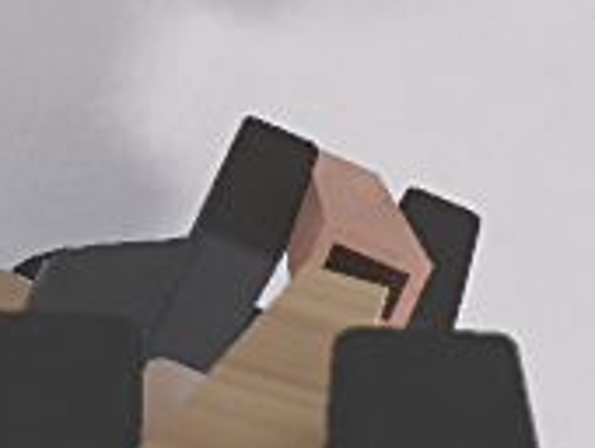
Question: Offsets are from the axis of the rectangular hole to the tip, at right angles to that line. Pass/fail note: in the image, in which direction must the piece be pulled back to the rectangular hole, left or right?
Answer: Right
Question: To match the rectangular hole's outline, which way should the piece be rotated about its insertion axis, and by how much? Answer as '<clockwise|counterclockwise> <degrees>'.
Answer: clockwise 9
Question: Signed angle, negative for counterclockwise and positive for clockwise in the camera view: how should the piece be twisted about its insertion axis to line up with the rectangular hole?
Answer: 9°
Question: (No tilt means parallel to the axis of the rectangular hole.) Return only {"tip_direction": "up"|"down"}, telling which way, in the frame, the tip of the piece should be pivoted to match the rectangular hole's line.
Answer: {"tip_direction": "up"}
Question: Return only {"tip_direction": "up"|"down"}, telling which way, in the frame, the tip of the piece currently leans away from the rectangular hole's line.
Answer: {"tip_direction": "down"}
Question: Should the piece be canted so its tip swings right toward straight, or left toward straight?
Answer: Left
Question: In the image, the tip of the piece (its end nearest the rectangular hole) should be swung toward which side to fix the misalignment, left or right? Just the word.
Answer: left
